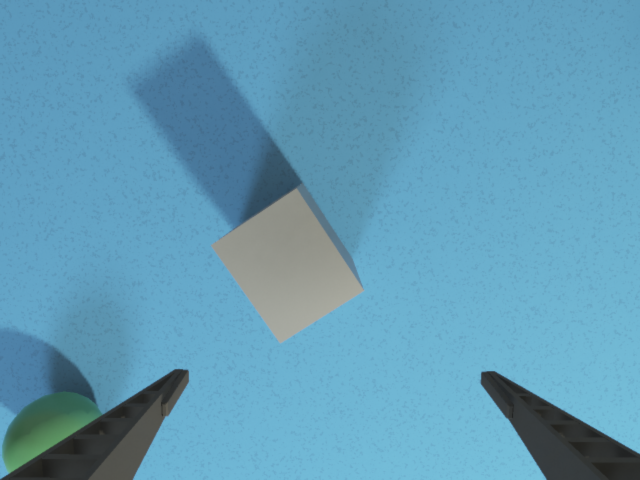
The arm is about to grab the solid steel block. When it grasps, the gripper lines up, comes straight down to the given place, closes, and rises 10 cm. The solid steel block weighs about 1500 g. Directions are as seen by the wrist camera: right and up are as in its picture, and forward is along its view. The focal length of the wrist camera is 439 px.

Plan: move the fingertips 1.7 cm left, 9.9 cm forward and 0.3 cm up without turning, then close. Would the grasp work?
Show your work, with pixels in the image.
Open fingertips: [211, 312] and [380, 313]
Their height above the table: 4.4 cm
Way in: clear.
The fingers overlap it by 2.8 cm from their tips.
They meet a corner or a slope.
That's too steep for friction to hold.
Answer: No
